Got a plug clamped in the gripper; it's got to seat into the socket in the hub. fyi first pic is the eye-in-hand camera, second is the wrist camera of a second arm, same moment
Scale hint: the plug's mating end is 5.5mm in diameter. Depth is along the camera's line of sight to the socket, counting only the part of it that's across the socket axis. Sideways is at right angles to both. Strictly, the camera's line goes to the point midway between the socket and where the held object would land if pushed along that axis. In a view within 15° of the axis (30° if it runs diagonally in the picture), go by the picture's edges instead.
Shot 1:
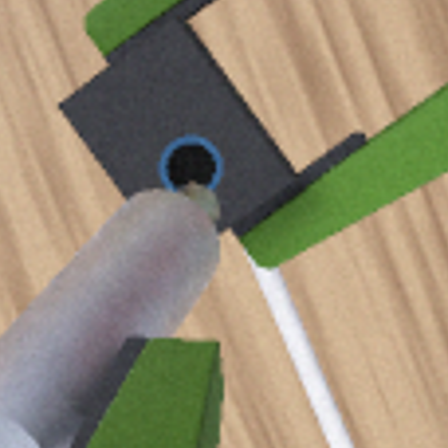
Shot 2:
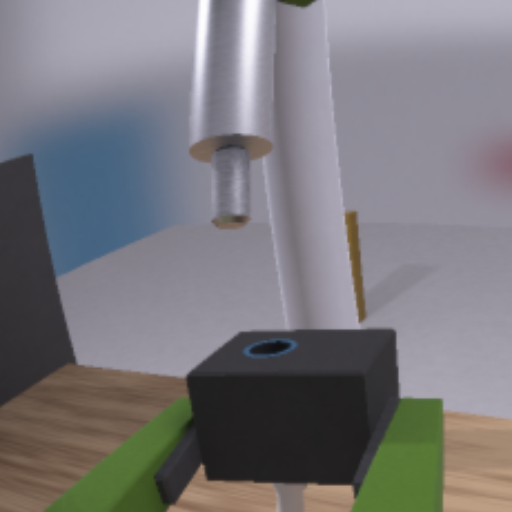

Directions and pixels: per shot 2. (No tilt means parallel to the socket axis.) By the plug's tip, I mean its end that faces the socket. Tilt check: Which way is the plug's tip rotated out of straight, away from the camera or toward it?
The tip is rotated 21° toward the camera.
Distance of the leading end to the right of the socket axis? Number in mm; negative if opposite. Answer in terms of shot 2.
-3.5
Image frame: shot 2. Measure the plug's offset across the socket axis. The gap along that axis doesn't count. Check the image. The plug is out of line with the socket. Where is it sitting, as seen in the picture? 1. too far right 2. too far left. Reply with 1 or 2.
2
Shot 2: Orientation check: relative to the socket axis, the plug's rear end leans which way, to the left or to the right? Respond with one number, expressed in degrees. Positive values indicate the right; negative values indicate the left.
3
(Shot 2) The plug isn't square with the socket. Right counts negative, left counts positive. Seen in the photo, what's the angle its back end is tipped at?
-3°
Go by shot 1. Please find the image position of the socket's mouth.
x=190, y=167
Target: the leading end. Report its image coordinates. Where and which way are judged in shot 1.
x=197, y=204
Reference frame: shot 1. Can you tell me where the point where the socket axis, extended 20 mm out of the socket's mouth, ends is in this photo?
x=173, y=177
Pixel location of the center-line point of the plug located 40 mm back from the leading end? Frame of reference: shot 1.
x=52, y=387
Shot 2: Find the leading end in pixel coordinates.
x=231, y=226
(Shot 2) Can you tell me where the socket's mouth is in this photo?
x=270, y=348
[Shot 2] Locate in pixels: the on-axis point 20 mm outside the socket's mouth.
x=255, y=205
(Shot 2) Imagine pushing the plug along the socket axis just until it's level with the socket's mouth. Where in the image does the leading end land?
x=245, y=348
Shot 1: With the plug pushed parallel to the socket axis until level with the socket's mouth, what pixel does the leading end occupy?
x=209, y=193
